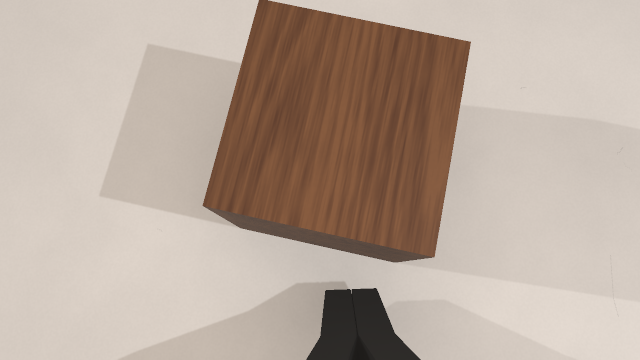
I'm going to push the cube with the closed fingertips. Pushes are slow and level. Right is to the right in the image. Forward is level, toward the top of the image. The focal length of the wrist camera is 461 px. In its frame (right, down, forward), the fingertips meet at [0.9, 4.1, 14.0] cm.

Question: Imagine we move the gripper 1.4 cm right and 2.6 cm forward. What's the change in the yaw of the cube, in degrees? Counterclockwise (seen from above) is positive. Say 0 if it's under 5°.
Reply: 23

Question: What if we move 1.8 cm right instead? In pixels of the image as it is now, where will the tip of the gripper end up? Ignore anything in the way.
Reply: [409, 315]

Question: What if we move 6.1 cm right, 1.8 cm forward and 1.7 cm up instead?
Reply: [574, 254]

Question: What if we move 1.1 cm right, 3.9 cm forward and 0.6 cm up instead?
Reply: [387, 185]
